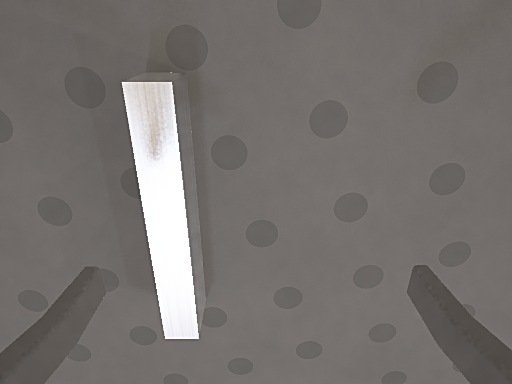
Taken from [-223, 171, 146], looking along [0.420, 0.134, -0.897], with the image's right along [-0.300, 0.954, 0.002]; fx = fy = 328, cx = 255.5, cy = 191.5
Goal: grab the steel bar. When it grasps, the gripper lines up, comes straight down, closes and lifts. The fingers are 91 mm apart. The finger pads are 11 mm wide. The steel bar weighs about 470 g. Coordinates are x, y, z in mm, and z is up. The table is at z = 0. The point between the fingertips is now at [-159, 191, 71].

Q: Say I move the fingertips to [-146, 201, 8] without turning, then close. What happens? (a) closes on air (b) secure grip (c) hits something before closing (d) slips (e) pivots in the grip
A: c

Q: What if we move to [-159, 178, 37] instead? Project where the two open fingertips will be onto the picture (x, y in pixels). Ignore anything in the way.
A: [104, 213] and [341, 212]

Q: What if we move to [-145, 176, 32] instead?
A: [100, 234] and [321, 233]

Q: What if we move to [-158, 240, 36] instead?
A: [257, 254] and [478, 253]

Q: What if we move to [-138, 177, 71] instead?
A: [51, 321] and [337, 320]

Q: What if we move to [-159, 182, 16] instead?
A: [132, 191] and [338, 190]

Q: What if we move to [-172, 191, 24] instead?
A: [153, 179] and [377, 178]
